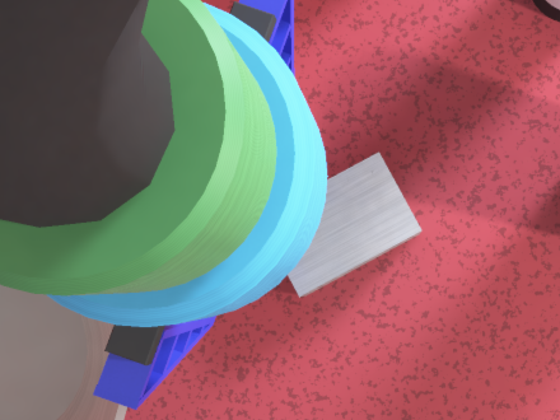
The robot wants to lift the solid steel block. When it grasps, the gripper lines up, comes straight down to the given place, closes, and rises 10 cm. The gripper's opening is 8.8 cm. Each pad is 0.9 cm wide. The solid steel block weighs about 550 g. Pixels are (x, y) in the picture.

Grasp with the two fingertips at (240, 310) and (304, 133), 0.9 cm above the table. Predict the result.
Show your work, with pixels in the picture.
Way in: clear.
The fingers overlap it by 1.9 cm from their tips.
They meet a corner or a slope.
That's too steep for friction to hold.
Answer: It slips out as the fingers close.
